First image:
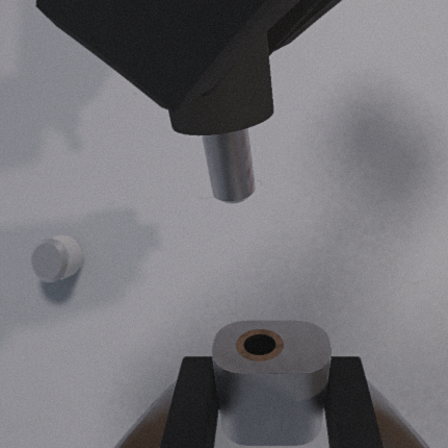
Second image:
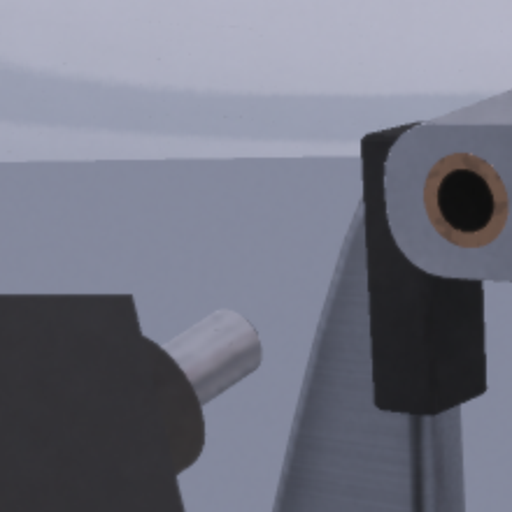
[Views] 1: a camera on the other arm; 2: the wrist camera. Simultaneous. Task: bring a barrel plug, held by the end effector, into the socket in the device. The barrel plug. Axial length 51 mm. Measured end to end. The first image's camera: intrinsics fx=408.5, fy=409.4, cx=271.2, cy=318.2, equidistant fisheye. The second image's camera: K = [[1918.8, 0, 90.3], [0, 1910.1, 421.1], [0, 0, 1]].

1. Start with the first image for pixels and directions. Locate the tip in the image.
[234, 195]
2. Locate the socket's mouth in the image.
[259, 344]
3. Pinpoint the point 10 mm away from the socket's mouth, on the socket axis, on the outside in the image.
[258, 297]
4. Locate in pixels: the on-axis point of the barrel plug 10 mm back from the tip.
[223, 123]
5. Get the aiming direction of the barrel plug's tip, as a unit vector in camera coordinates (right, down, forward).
[0.08, 0.67, 0.74]
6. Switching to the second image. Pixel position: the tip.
[241, 336]
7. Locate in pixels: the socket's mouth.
[465, 200]
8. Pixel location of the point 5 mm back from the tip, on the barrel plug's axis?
[198, 365]
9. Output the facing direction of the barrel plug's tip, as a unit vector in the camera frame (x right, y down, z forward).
[0.69, -0.46, 0.56]
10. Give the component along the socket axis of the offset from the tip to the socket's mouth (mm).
28.7 mm
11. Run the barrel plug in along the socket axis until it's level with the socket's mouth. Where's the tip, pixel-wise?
[443, 243]
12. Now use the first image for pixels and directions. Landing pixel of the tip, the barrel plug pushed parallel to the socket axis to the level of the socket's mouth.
[243, 360]
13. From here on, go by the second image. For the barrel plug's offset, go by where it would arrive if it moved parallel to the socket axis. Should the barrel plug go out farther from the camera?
No
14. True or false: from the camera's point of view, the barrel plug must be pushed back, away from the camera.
False
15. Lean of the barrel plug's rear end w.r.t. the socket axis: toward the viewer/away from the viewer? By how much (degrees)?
away, 8°
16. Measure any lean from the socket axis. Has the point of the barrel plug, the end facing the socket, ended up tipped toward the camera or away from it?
Toward the camera
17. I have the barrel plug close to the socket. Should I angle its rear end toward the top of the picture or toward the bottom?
Top
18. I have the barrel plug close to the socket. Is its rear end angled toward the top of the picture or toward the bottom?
Bottom
